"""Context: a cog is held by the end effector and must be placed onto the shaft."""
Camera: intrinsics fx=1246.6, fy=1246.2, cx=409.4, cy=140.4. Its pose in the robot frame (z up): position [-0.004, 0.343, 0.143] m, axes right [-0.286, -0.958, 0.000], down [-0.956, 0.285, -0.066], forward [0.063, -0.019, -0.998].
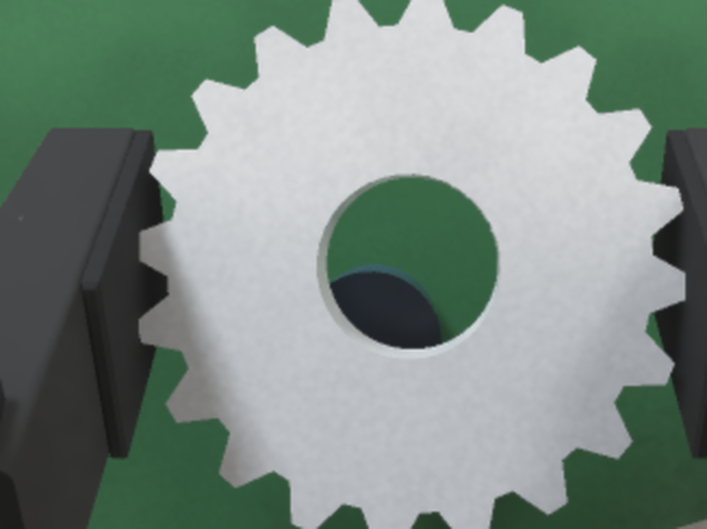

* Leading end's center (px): (412, 263)
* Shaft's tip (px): (369, 344)
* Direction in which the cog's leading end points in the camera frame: [0.04, 0.07, 1.00]
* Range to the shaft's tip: 12.0 cm
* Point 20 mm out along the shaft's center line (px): (361, 368)
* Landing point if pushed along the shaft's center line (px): (411, 260)
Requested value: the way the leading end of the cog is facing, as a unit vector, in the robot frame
[-0.01, -0.04, -1.00]
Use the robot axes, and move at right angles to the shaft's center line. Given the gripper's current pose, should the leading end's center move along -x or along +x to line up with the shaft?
-x
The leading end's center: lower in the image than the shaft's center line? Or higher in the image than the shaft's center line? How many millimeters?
8 mm higher
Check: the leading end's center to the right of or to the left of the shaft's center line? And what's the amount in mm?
4 mm right
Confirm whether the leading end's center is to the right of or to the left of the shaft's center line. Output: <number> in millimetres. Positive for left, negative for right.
-4
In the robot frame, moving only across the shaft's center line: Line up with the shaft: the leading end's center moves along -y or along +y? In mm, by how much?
6 mm +y
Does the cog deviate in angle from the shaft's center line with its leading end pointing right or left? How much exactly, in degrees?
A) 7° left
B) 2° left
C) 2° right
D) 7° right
C
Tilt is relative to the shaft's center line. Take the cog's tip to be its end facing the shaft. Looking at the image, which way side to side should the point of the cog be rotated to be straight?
Left
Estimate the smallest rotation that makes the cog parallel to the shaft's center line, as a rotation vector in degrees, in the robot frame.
[2, -1, 0]
